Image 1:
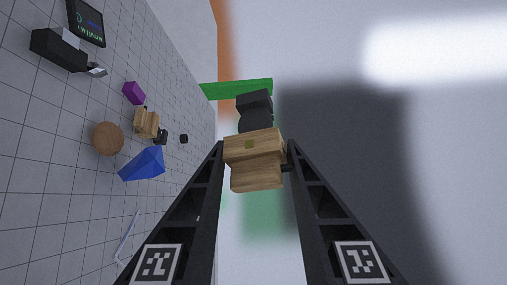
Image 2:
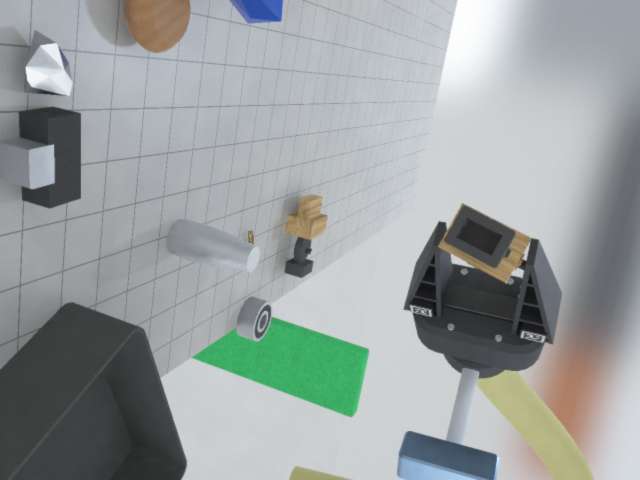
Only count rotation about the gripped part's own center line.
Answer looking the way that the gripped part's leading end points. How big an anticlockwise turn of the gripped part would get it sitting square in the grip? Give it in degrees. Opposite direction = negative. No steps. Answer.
-17.2
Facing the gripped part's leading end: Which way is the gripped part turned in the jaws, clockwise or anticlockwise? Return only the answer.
Clockwise
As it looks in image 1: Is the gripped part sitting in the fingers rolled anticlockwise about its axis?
Yes
